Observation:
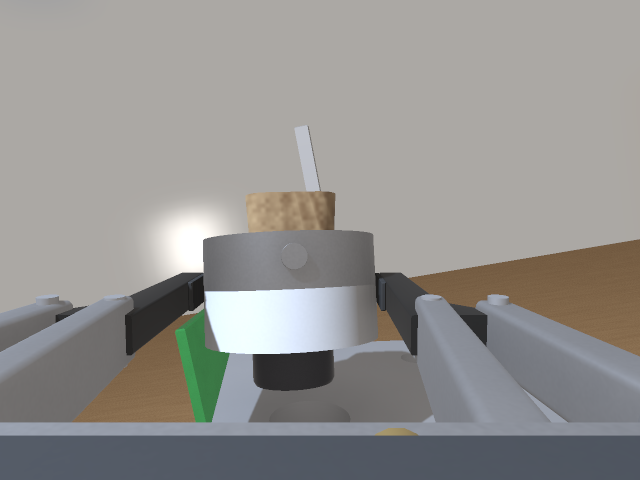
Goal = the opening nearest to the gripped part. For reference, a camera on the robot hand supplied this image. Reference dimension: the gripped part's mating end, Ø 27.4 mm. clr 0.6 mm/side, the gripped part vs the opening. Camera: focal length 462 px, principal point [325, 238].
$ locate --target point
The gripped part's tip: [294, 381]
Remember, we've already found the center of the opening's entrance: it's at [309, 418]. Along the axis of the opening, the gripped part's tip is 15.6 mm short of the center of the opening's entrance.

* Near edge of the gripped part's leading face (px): [293, 390]
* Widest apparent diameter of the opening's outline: 81 px
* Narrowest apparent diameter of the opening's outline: 38 px
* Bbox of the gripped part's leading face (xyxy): [255, 372, 332, 390]
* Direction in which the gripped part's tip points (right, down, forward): [0.04, 1.00, -0.08]
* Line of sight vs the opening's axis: 64°
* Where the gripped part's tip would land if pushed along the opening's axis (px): [294, 425]
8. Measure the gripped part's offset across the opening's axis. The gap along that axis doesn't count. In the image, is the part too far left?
Yes
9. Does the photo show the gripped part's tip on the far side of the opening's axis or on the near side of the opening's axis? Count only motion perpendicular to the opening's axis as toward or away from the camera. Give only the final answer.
Near side
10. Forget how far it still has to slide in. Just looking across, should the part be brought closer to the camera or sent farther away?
farther away
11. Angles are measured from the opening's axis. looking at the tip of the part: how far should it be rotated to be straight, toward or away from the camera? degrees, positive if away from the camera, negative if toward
+9°
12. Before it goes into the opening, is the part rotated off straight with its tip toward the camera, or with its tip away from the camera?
It's rotated with its tip toward the camera.
